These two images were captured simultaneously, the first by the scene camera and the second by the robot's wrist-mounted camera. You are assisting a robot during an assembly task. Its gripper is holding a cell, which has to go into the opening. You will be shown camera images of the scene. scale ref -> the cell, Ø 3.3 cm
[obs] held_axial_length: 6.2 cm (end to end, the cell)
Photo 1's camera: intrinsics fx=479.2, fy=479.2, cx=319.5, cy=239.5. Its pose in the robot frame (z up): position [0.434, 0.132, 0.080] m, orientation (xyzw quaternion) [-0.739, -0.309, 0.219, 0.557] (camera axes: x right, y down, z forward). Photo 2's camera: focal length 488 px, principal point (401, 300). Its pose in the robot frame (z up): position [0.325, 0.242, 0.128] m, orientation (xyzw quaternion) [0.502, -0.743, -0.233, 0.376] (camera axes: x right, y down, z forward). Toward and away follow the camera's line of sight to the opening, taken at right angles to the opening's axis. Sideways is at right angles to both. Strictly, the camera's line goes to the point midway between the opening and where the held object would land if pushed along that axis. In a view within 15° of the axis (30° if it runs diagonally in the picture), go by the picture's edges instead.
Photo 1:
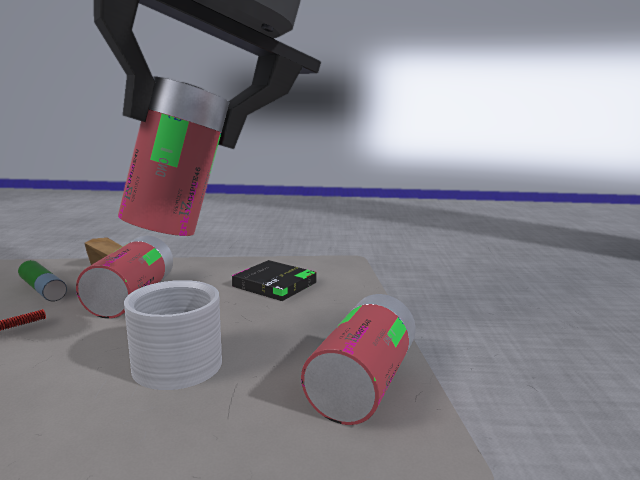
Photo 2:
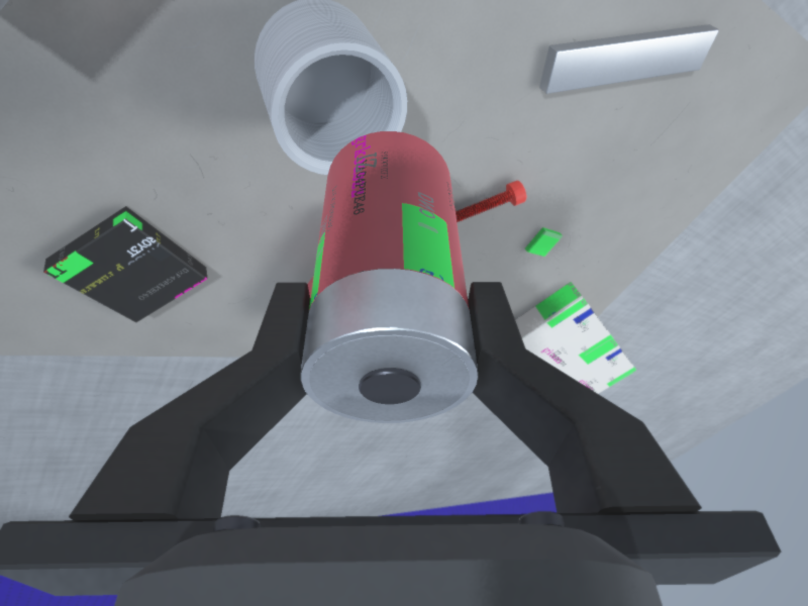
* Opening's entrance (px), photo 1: (172, 296)
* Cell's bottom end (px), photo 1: (156, 225)
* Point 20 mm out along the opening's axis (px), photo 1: (169, 255)
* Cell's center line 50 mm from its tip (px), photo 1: (185, 114)
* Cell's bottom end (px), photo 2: (389, 186)
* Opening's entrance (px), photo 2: (342, 115)
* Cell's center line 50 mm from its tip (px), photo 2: (389, 336)
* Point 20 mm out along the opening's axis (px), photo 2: (360, 151)
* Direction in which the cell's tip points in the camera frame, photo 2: [-0.02, -0.76, 0.65]
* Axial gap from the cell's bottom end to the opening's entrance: 34.1 mm
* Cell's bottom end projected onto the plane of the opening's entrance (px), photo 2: (355, 122)
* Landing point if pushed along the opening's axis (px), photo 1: (162, 296)
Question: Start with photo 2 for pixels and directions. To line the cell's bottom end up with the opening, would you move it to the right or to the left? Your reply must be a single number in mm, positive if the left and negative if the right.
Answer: 2.5
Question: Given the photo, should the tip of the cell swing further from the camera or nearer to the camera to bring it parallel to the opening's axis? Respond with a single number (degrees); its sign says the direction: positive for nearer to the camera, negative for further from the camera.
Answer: 7
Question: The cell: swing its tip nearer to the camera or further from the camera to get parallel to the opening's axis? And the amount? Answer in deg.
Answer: Nearer, 7 degrees
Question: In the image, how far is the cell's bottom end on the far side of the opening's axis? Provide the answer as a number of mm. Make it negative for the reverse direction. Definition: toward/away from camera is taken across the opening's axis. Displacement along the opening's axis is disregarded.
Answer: 4.3
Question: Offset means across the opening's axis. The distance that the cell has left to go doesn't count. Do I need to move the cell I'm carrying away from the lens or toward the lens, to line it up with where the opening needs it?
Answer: I need to move it toward the lens.
